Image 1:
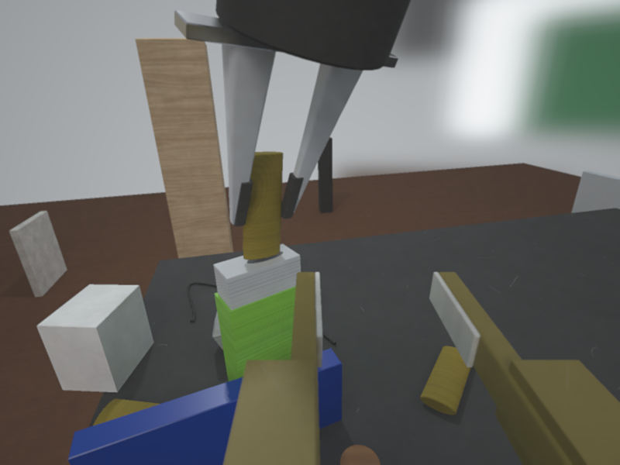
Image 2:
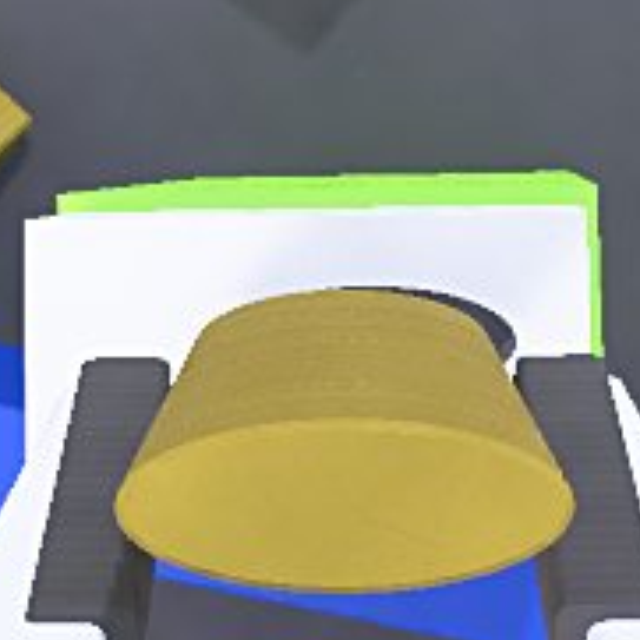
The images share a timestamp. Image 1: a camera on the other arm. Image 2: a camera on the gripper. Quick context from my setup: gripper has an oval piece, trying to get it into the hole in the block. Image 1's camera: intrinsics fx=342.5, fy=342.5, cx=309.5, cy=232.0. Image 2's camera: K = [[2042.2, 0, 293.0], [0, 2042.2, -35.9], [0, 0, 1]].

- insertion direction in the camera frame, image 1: [0.03, 0.92, 0.38]
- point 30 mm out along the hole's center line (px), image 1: (262, 219)
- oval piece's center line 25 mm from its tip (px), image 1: (262, 223)
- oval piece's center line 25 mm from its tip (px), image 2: (342, 384)
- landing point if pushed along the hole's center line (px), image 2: (343, 342)
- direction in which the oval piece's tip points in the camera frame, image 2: [0.02, 0.05, 1.00]
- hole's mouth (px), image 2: (369, 342)
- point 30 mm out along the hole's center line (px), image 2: (344, 376)
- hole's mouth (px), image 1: (265, 257)

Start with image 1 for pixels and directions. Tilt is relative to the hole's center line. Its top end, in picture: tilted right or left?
right
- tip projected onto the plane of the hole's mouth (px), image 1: (262, 258)
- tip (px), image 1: (262, 255)

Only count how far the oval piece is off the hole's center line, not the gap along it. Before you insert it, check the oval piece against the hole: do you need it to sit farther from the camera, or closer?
Farther
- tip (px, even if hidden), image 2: (342, 344)

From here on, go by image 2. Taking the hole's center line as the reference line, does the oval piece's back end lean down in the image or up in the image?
down

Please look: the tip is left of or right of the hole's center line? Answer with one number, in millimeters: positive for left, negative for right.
2.5

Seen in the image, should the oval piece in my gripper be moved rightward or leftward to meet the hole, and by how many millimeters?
Rightward, 2.5 mm
